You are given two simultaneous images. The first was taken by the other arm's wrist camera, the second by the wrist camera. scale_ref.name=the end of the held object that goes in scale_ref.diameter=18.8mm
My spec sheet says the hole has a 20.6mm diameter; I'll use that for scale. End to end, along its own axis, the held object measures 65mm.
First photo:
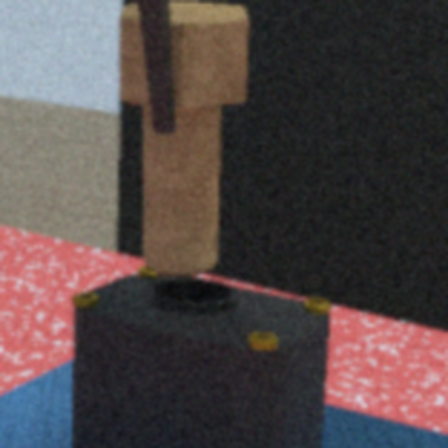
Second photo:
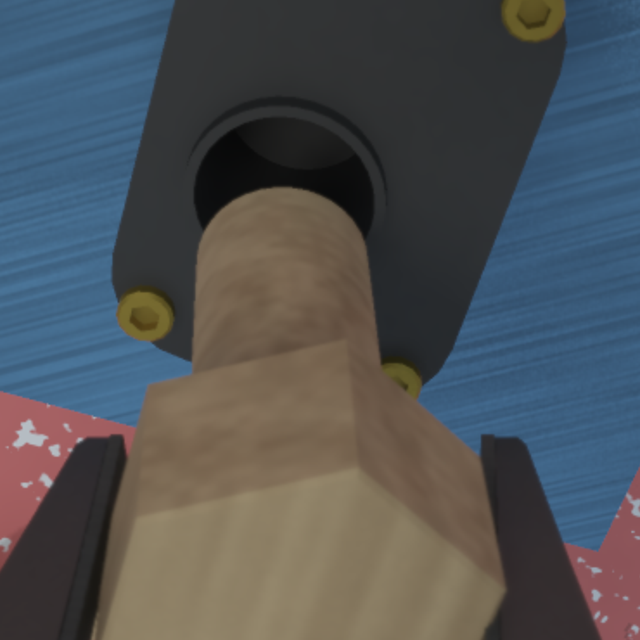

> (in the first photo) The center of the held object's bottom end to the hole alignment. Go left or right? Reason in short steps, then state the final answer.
Leading end at (179, 266), hole at (193, 290)
Gap along the axis ≈ 5.9 mm
Pushed straight in, it lands at (179, 289)
Its miss has a component of 14.7 px left
Scale that way ≈ 3.88 px/mm
Offset = 14.7 / 3.88 = 3.8 mm
Answer: Right
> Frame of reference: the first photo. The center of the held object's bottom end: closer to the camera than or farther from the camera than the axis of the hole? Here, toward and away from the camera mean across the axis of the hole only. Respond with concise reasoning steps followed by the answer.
The first photo: leading end at (179, 266), hole at (193, 290)
The second photo: leading end at (282, 256), hole at (284, 201)
Let g be the gap along the axis, d the offset away from the first photo's camera, and s the offset to the right in the first photo
s ≈ -3.8 mm
In the first photo it looks 5.9 mm out along the axis: 0.95 g + 0.3 d = 5.9
In the second photo it looks 0.9 mm across the axis (right is positive): -0.92 d - 0.4 s = 0.9
Solving: g = 6.0 mm, d = 0.7 mm
Answer: Farther
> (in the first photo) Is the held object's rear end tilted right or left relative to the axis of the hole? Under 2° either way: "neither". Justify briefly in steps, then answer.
Leading end at (179, 266)
50 mm back along its center line: (182, 74)
If it were straight, that would be at (187, 71)
The difference has a component of 4.3 px left
At about 4.08 px/mm, that's 4.3 / 4.08 = 1.1 mm
Its rear end leans asin(1.1 / 50) = 1° that way, so its leading end points right
Answer: neither
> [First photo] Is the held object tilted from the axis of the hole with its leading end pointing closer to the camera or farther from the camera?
Farther
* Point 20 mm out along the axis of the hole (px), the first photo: (196, 214)
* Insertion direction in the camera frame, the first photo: [-0.03, 0.97, 0.23]
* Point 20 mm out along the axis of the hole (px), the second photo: (268, 287)
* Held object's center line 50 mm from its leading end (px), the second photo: (293, 527)
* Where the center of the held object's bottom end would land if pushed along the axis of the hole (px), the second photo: (286, 231)
